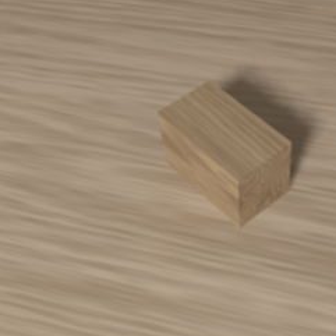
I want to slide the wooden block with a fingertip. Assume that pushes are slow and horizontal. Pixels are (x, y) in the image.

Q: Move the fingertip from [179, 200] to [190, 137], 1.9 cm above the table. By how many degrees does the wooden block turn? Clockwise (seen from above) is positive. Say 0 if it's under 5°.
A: 28
